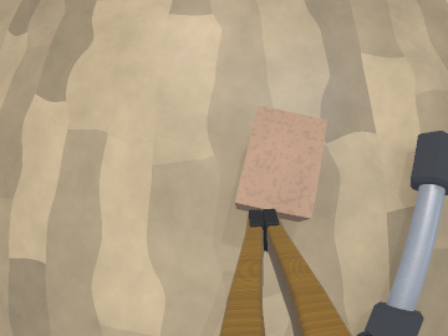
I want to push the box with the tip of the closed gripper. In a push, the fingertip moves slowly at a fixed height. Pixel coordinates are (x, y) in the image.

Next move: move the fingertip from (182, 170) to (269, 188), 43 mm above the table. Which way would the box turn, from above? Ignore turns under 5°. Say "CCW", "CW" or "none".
CCW
